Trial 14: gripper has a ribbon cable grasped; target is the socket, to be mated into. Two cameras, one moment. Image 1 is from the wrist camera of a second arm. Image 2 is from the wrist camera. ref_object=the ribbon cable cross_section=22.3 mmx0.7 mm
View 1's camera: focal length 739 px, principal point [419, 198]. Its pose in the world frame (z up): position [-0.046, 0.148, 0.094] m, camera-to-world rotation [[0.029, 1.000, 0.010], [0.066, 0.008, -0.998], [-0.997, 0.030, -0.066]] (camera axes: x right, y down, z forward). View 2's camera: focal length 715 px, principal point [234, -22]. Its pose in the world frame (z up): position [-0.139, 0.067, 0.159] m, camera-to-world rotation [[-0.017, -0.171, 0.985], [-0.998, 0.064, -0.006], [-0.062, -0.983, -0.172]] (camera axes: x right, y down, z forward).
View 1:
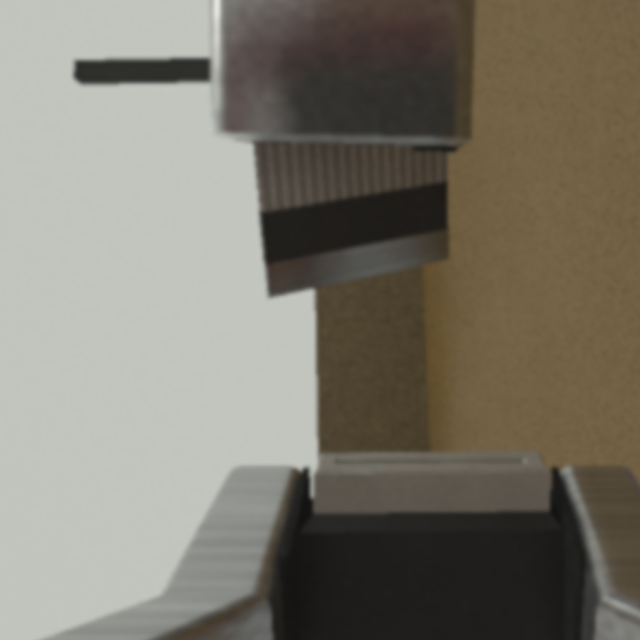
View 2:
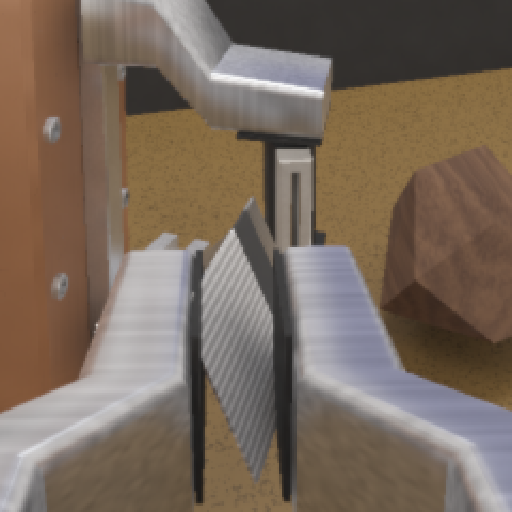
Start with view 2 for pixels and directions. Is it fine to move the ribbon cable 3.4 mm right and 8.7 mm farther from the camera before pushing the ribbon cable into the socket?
No. Swing the ribbon cable's back end 18° right and 4° farther from the camera, pivoting on its leading end. Roll it 24° clockwise, as seen from its back end. Then make that move, and push it straight in.

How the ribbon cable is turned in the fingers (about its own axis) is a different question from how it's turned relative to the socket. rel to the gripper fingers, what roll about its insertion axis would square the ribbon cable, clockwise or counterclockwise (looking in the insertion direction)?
clockwise

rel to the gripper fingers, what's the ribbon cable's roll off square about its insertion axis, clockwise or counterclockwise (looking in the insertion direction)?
counterclockwise

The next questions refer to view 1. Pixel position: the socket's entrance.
[430, 460]

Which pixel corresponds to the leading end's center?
[362, 276]

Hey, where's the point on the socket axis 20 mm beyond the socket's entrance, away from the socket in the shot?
[430, 297]

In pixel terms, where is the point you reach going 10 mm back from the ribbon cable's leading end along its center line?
[358, 195]

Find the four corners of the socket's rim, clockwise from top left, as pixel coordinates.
[338, 459], [522, 457], [524, 461], [337, 462]

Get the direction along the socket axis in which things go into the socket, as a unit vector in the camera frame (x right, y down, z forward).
[0.00, 1.00, 0.01]

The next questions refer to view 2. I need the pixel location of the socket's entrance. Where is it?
[295, 228]

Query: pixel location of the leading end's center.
[280, 261]

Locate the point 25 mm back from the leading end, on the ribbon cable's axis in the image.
[231, 371]

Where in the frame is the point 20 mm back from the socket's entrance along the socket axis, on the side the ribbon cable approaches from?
[307, 294]

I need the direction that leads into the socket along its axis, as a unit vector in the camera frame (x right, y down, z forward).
[-0.02, -0.20, 0.98]

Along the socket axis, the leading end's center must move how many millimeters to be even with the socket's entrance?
23.1 mm

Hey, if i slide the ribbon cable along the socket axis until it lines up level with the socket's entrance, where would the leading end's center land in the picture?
[270, 190]

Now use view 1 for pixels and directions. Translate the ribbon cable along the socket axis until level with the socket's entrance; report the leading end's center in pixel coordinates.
[362, 475]

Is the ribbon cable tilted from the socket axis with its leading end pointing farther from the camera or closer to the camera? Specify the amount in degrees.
farther, 19°

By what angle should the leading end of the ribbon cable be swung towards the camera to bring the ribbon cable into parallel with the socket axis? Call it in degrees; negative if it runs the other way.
19
